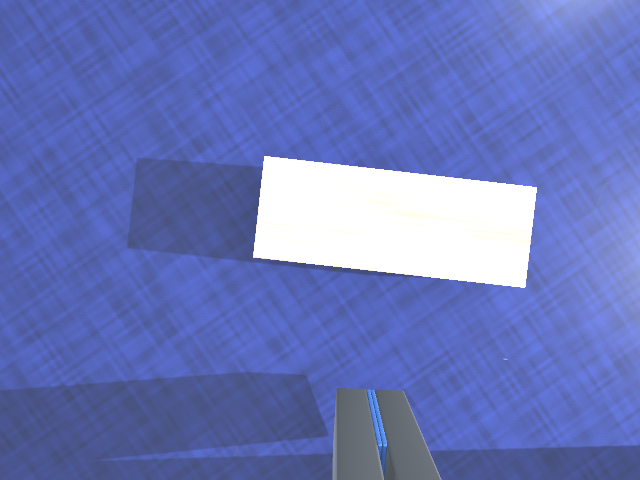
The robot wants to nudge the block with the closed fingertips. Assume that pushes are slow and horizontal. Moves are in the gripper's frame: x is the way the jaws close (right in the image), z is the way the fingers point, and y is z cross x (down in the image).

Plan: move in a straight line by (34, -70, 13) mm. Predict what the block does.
It slides, and turns counterclockwise by about 40° (seen from above).

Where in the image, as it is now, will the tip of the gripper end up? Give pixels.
(479, 211)

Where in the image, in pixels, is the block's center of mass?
(389, 223)

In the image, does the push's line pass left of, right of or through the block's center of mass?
Right of it
